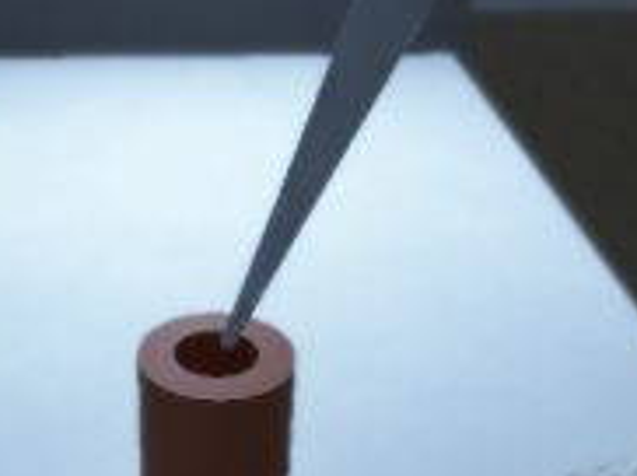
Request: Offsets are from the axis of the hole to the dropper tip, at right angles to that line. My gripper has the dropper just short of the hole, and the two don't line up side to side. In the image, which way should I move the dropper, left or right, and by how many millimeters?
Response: Left, 1 mm

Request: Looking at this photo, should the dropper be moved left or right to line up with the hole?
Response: It should be moved left.

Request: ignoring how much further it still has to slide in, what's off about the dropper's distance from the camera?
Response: it's too close

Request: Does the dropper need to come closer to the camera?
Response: No.

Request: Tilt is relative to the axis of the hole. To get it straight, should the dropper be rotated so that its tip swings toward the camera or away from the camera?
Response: Toward the camera

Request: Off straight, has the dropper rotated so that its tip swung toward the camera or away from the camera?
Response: Away from the camera

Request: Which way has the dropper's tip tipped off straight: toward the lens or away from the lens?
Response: Away from the lens, by 6°.

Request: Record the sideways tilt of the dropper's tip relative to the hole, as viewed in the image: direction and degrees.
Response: Left, 19°

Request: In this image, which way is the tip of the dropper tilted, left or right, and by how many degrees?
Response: Left, 19 degrees
